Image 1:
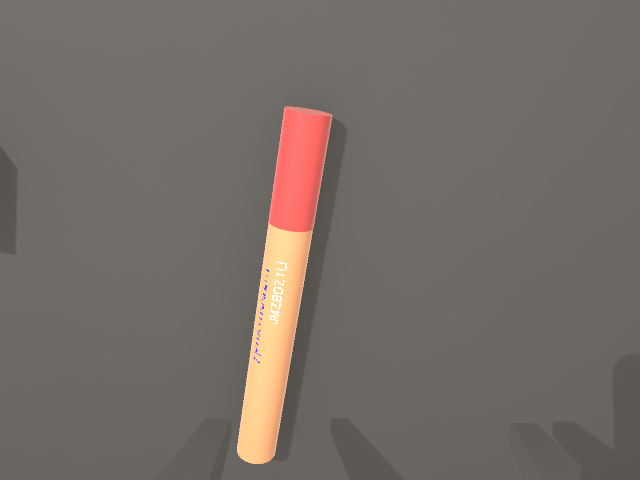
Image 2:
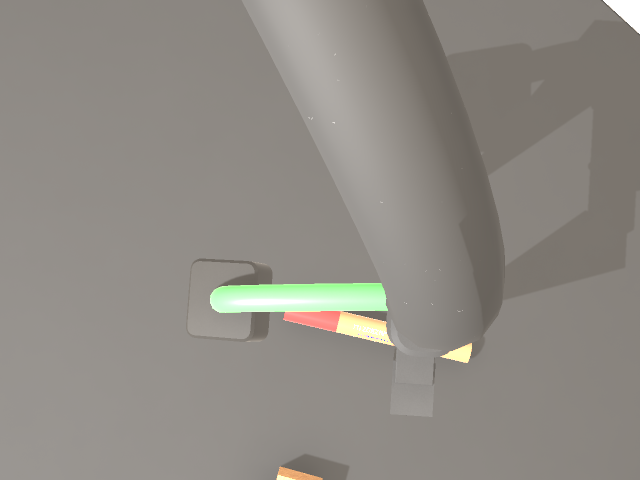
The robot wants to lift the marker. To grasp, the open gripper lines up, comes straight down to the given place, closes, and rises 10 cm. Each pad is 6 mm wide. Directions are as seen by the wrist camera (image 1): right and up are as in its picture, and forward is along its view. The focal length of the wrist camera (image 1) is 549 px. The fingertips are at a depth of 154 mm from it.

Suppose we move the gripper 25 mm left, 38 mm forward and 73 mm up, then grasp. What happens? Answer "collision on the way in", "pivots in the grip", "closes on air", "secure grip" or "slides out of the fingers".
secure grip

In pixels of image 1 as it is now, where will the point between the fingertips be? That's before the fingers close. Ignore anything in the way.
[287, 182]
